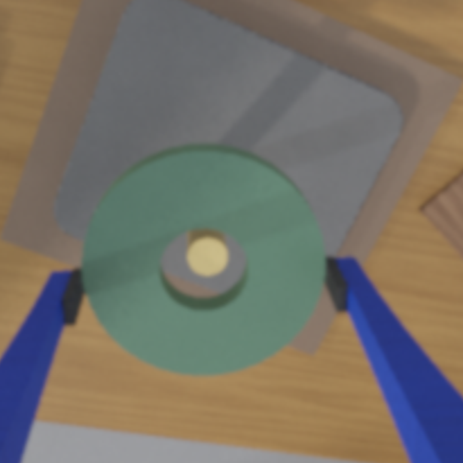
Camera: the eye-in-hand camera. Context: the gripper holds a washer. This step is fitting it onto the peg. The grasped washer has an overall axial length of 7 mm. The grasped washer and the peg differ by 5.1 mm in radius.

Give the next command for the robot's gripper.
It's lined up and straight, so guide it straight on.

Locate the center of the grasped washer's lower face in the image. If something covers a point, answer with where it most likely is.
(203, 258)

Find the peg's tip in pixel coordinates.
(207, 257)

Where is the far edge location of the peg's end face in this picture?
(208, 275)

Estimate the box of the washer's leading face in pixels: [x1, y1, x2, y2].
[85, 142, 319, 360]

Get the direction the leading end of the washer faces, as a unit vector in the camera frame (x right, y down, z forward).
[-0.04, -0.39, 0.92]

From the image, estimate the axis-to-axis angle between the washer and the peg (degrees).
0°
